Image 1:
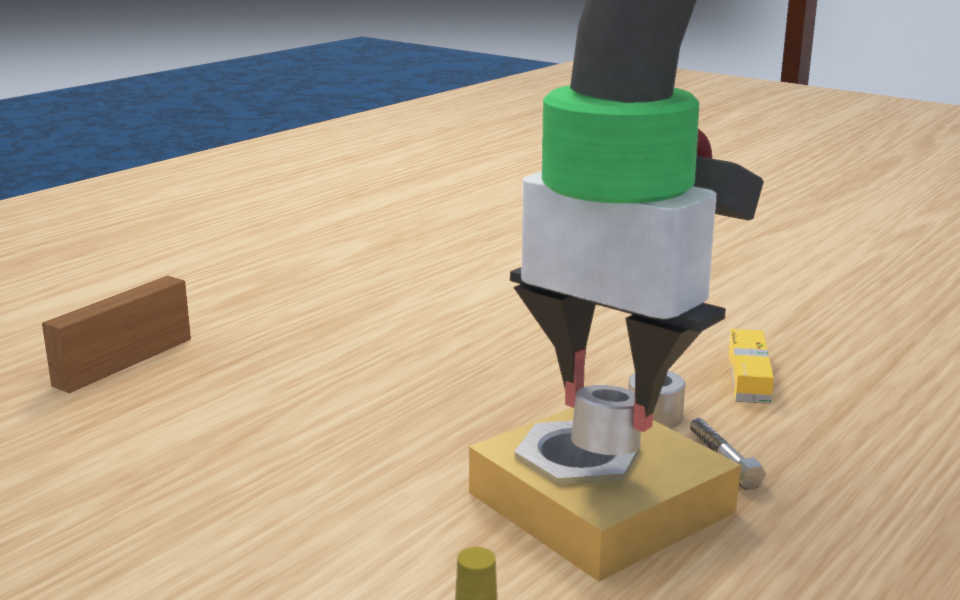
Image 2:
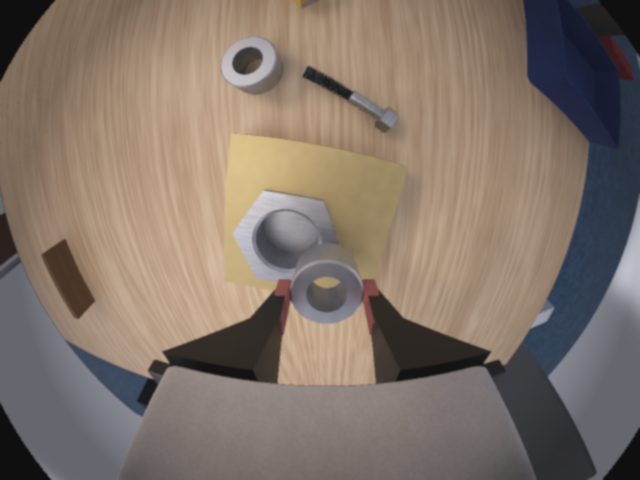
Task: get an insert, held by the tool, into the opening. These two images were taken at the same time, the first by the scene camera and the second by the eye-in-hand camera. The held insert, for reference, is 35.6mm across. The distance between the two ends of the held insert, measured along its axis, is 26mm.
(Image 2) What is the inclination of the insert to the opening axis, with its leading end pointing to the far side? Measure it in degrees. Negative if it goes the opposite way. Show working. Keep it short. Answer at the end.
Leading end at (326, 273)
20 mm back along its center line: (326, 289)
If it were straight, that would be at (327, 294)
The difference has a component of 4.7 px to the near side
At about 1.59 px/mm, that's 4.7 / 1.59 = 3.0 mm
Its tail end leans asin(3.0 / 20) = 9° that way, so its leading end points to the far side
Final answer: 9
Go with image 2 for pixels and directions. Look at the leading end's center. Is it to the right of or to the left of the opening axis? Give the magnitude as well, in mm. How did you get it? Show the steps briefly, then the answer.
Leading end at (326, 273), opening at (286, 243)
Gap along the axis ≈ 16.8 mm
Pushed straight in, it lands at (326, 258)
Its miss has a component of 41.5 px right
Scale that way ≈ 1.59 px/mm
Offset = 41.5 / 1.59 = 26.1 mm
Final answer: 26.1 mm right
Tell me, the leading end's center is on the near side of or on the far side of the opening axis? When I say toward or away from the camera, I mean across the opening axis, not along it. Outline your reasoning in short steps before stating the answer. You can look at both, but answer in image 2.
Image 2: leading end at (326, 273), opening at (286, 243)
Image 1: leading end at (605, 442), opening at (578, 447)
Let g be the gap along the axis, d the offset away from image 2's camera, and s the offset to the right in image 2
s ≈ 26.1 mm
In image 2 it looks 9.5 mm out along the axis: 0.46 g + 0.87 d - 0.18 s = 9.5
In image 1 it looks 3.4 mm out along the axis: 0.87 g - 0.36 d - 0.33 s = 3.4
Solving: g = 16.9 mm, d = 7.4 mm
Final answer: Far side
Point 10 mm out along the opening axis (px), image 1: (578, 430)
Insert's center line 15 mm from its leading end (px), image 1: (608, 414)
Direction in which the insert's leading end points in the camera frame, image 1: [-0.08, 0.97, 0.24]
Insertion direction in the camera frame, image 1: [0.00, 0.93, 0.37]
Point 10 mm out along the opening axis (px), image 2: (283, 250)
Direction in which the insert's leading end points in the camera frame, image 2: [0.00, -0.29, 0.96]
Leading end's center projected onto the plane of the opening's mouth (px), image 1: (603, 470)
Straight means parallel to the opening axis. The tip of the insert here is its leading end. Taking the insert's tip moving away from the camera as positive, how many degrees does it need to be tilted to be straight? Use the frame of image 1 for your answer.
8°
